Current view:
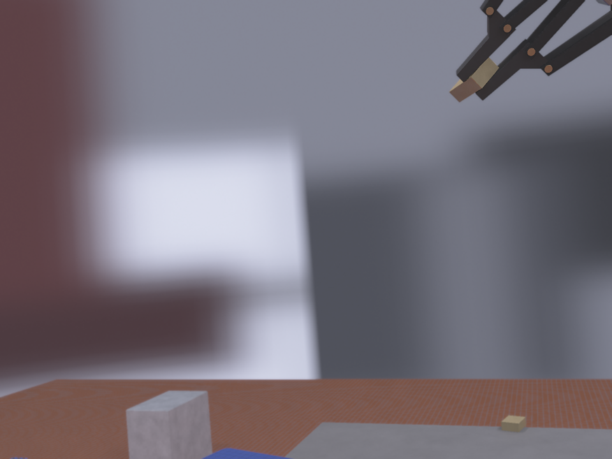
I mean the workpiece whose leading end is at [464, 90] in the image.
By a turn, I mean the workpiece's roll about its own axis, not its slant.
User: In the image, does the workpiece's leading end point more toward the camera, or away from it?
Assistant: Toward
